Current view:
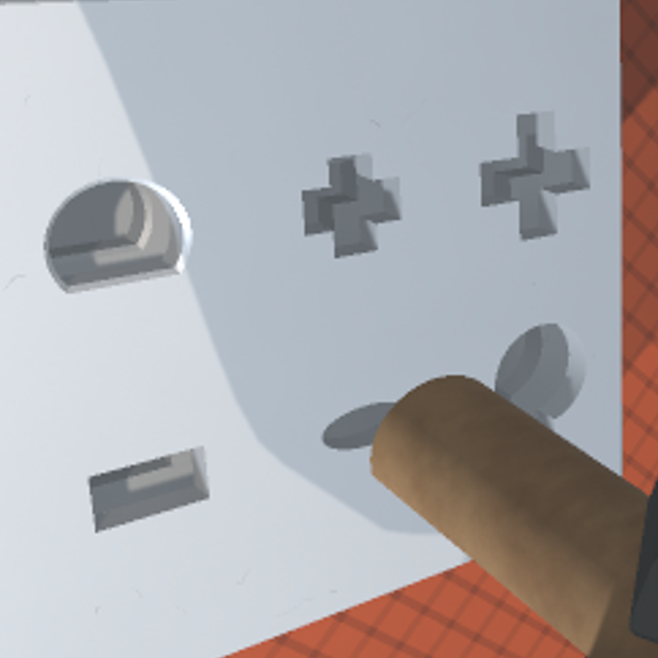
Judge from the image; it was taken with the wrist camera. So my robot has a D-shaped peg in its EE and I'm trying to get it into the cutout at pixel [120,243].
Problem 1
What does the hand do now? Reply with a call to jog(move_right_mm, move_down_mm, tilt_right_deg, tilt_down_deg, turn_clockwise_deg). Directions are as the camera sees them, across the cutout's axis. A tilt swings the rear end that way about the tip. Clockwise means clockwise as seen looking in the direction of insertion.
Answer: jog(-12.1, -13.3, 0, -4, -24)
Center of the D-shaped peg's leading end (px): [438, 442]
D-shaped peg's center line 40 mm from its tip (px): [610, 572]
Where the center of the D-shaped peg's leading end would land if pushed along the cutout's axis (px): [205, 296]
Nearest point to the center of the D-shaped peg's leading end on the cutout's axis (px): [344, 383]
